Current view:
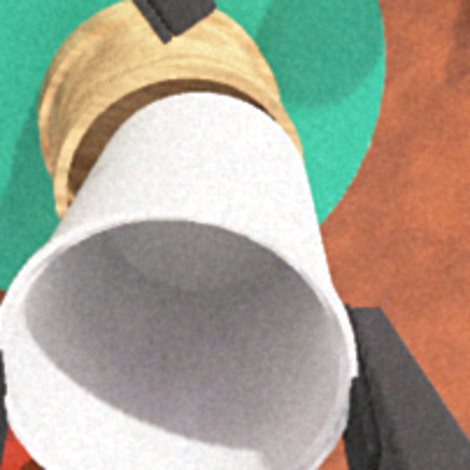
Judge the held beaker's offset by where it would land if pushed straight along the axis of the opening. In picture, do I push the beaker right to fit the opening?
No

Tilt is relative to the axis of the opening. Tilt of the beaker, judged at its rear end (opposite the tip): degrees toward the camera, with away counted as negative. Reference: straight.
10°

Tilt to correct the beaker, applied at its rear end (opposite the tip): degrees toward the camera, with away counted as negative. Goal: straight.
-10°

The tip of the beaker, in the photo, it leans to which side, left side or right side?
right

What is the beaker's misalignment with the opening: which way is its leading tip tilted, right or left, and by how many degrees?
Right, 11 degrees

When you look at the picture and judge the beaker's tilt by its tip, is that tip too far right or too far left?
The tip is too far right.
